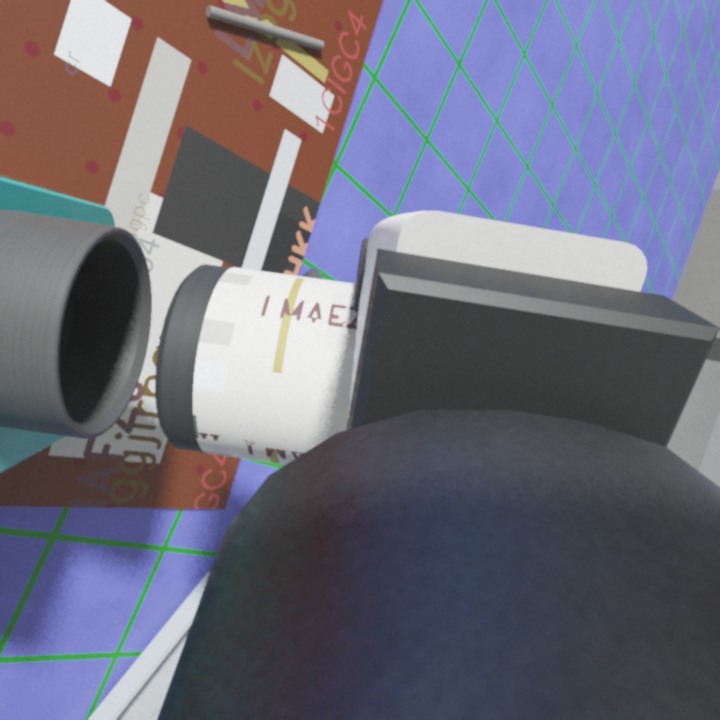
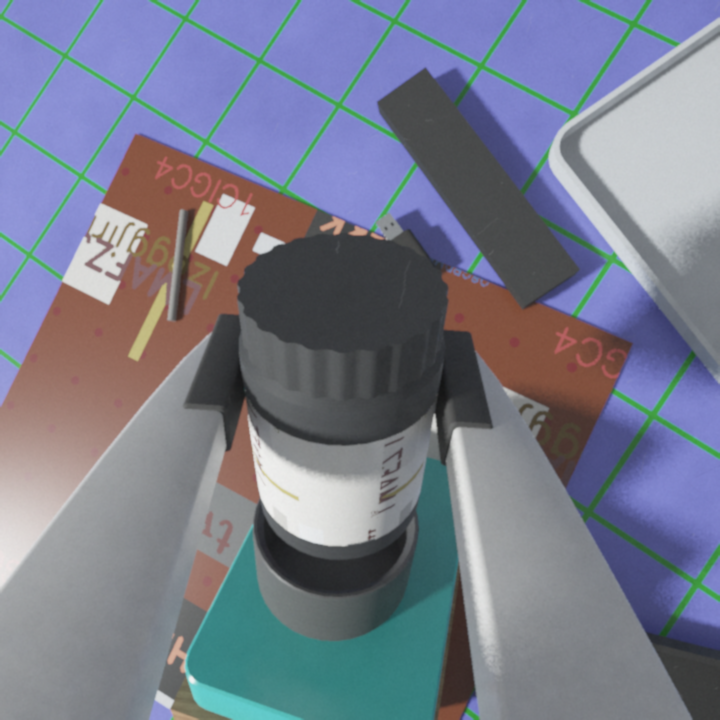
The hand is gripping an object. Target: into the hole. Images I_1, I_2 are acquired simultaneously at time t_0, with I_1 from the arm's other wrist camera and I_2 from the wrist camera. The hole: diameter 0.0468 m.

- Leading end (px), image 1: (189, 355)
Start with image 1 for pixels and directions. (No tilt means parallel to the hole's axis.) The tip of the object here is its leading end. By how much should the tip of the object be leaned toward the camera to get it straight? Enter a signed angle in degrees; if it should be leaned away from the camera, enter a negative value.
3°
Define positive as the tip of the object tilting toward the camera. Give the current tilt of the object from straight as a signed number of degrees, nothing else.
-3
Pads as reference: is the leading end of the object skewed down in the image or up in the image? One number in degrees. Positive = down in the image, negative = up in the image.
2
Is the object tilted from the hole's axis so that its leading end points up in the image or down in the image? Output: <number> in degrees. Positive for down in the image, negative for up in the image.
1
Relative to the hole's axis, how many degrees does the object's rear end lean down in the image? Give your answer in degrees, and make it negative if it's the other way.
-1
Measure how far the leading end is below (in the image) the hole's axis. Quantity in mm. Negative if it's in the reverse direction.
2.5
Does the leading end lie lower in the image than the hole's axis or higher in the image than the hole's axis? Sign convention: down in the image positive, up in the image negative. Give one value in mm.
2.5
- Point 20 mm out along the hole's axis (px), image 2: (339, 478)
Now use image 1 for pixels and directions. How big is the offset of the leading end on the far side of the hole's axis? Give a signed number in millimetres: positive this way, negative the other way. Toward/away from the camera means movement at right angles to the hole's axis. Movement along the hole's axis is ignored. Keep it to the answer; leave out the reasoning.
-4.3
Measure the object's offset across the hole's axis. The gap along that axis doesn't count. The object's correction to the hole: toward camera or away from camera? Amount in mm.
Away from camera, 4.3 mm.
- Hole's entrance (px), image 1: (112, 334)
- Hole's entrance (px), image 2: (336, 518)
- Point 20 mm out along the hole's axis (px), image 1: (191, 345)
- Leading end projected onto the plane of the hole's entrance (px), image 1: (103, 342)
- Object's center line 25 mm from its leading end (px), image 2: (341, 433)
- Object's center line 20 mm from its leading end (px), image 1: (269, 366)
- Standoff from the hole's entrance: 21.1 mm
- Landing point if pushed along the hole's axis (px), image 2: (337, 531)
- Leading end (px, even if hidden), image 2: (340, 490)
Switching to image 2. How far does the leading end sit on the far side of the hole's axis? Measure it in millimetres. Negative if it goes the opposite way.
-5.0
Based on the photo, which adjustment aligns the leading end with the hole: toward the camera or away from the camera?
Away
